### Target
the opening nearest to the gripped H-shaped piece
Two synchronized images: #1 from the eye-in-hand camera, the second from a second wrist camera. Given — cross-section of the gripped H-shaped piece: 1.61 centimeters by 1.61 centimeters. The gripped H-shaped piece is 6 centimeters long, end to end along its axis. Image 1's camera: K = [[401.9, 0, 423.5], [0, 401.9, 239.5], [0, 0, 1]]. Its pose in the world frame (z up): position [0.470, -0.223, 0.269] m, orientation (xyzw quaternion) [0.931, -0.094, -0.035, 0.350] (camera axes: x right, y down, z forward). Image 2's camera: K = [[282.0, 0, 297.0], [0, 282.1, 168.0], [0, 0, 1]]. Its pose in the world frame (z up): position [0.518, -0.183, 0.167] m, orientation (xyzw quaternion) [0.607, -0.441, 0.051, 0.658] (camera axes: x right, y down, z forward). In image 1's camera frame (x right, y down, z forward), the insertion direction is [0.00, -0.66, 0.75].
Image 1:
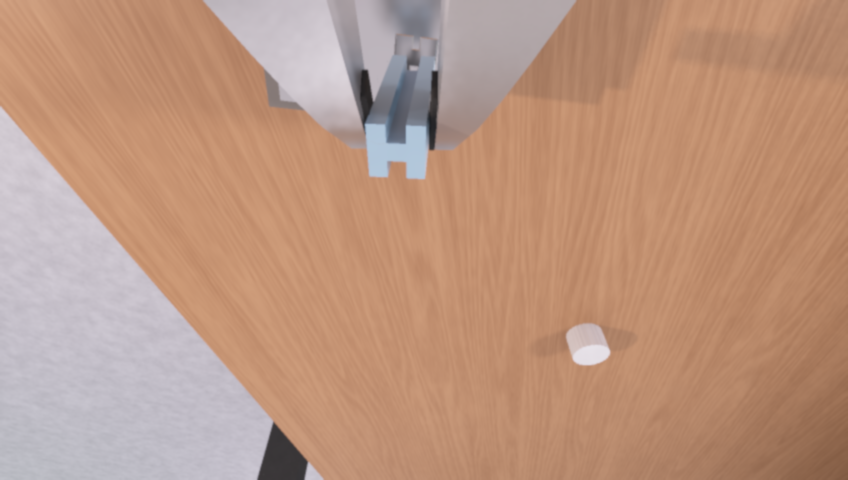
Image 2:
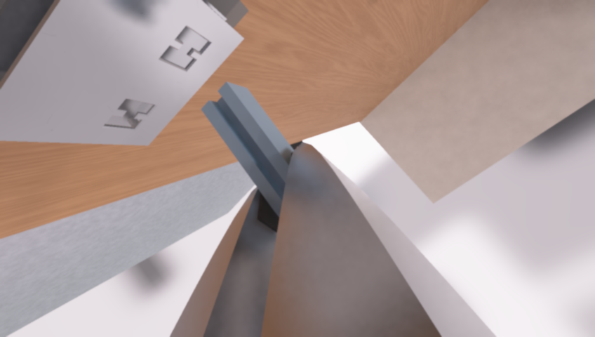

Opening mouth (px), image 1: (414, 58)
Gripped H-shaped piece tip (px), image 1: (413, 77)
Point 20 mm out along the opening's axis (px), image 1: (414, 74)
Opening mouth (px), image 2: (186, 50)
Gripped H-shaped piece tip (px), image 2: (224, 98)
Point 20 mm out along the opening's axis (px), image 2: (213, 82)
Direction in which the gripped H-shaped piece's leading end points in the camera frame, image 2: [-0.60, -0.79, 0.12]
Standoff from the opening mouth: 29.7 mm
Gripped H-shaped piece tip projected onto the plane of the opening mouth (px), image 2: (183, 49)
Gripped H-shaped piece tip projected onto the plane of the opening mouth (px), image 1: (415, 53)
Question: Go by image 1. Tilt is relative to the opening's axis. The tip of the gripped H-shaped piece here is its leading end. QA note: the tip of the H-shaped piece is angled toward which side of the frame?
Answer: Right
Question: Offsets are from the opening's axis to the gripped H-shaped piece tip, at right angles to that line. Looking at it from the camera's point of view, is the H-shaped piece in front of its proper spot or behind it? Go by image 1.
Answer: front
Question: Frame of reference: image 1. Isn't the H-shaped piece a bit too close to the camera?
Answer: Yes
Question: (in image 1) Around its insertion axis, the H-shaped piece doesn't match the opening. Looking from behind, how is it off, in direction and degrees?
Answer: Counter-clockwise by 6°
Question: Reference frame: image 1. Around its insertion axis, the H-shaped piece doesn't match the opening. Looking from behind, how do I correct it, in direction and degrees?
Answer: Clockwise by 6°
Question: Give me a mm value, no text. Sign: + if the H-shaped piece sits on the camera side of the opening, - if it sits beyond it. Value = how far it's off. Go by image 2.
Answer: 2.0
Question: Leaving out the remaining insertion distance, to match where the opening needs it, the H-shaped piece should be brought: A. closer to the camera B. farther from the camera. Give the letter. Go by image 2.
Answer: B
